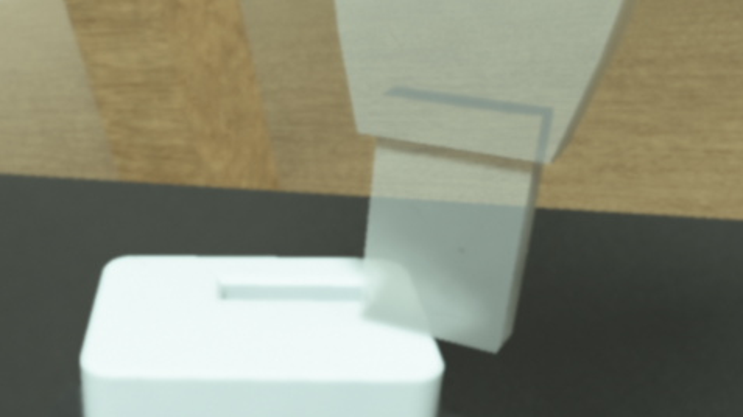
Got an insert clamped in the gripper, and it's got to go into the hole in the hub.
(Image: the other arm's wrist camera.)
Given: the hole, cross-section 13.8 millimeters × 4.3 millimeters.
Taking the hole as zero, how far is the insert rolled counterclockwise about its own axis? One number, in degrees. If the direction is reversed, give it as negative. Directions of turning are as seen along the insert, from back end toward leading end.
-31
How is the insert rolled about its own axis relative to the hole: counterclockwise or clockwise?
clockwise
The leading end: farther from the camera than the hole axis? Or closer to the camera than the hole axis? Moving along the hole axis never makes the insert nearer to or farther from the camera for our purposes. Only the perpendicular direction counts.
closer
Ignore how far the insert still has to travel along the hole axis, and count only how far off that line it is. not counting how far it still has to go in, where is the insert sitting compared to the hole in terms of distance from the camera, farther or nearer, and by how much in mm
nearer, 6.4 mm
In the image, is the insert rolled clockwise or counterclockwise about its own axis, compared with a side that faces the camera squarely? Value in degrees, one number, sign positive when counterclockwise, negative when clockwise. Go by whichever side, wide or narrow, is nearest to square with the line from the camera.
-17
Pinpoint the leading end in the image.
(432, 328)
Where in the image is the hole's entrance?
(295, 288)
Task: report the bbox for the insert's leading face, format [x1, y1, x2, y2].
[362, 306, 506, 353]
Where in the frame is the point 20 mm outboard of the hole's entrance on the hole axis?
(307, 71)
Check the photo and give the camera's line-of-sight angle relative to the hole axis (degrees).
65°
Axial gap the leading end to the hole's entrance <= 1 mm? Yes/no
yes
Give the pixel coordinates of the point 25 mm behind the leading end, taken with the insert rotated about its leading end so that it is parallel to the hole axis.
(475, 27)
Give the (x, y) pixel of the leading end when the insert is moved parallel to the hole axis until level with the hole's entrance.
(432, 330)
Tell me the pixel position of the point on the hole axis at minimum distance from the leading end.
(295, 287)
